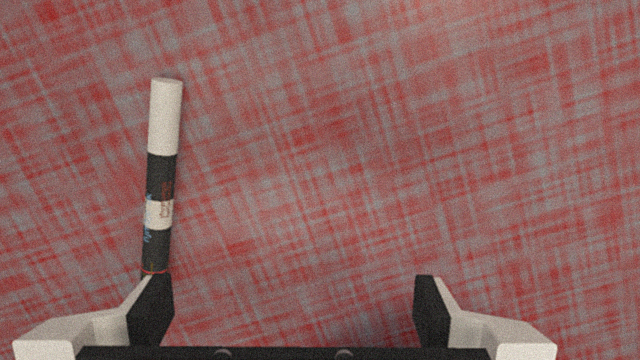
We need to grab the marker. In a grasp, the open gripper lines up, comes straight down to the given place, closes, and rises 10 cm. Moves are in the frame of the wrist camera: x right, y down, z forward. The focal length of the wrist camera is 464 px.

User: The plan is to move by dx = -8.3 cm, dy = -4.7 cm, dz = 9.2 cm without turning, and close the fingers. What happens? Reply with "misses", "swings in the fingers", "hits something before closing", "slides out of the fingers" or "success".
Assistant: success
